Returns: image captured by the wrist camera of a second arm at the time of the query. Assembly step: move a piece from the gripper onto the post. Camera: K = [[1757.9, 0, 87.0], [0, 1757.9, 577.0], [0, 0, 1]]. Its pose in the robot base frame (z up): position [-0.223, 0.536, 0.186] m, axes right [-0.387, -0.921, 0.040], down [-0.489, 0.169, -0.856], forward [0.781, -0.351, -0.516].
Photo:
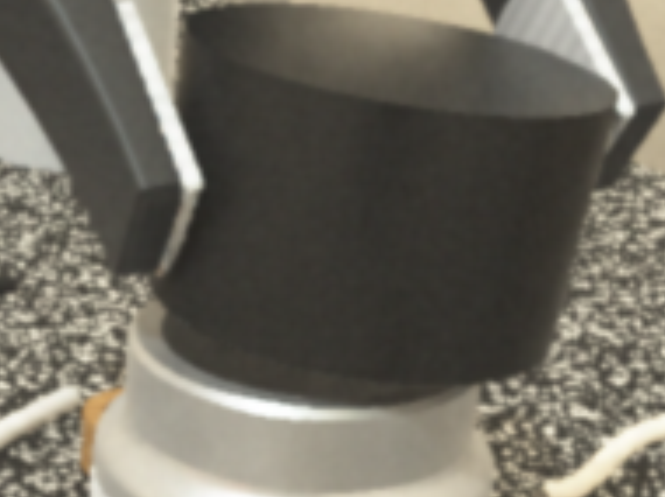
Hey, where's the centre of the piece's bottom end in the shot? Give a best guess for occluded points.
(347,305)
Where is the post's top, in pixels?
(305,335)
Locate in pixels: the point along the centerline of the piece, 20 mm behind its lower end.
(381,143)
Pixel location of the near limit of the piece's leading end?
(341,379)
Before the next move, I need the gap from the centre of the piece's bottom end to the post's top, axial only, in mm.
3 mm
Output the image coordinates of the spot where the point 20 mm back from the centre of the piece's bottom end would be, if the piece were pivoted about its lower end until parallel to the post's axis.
(367,144)
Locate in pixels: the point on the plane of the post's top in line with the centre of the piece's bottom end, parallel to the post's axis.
(343,330)
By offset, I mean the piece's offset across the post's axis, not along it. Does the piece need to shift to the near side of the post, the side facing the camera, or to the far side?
near
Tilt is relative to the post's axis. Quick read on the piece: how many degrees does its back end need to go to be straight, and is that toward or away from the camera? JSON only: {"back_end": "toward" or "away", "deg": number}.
{"back_end": "toward", "deg": 3}
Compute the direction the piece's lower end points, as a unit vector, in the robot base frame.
[0.00, 0.09, -1.00]
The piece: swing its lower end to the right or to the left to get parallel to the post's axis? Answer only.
right
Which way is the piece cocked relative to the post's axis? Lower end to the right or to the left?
left
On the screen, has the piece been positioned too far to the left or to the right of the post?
It has been positioned too far to the right.
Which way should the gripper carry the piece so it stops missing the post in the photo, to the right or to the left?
It should carry it to the left.
